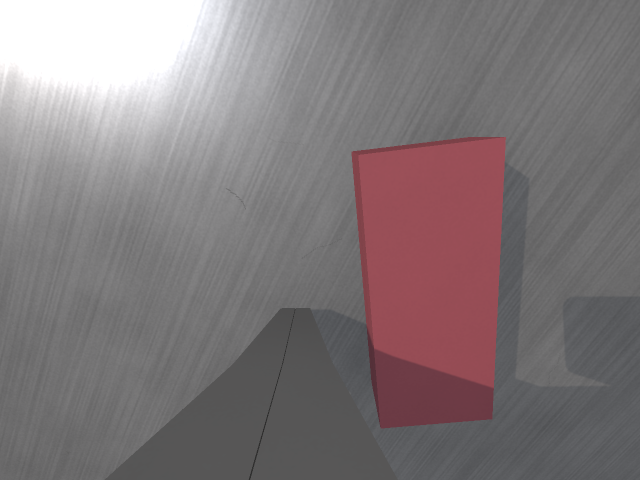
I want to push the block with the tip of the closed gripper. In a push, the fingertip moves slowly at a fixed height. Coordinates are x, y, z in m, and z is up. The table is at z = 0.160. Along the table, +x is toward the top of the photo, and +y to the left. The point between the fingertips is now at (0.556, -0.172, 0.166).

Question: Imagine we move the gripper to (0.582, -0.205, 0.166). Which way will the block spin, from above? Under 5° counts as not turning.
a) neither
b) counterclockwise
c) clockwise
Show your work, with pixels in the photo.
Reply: The push goes from (296, 327) to (404, 253).
In the photo, it goes mostly right.
The center of mass is at (423, 287). Projected to the push's height, it's at (419, 282).
The push's line passes above the center of mass.
Pushing right, above the center of mass, turns it clockwise.
Answer: c

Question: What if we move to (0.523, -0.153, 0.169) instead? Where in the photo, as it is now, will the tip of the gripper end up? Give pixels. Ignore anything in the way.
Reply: (244, 412)

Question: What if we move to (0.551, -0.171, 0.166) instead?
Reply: (296, 340)

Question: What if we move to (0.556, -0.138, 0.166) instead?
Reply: (195, 327)

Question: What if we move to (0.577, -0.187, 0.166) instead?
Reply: (345, 267)
